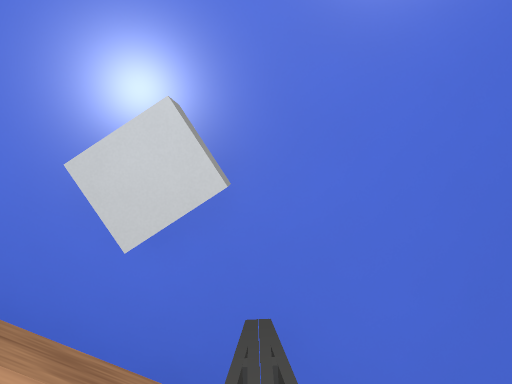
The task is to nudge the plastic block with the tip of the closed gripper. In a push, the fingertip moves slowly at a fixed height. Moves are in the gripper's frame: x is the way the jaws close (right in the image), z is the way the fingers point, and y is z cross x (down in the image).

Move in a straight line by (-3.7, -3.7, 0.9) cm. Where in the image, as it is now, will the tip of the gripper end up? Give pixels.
(143, 224)

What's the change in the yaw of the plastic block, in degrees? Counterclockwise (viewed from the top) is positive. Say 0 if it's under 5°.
-17

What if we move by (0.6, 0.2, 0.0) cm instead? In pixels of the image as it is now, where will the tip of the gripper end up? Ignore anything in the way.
(275, 331)

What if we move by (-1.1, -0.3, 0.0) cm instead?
(227, 320)
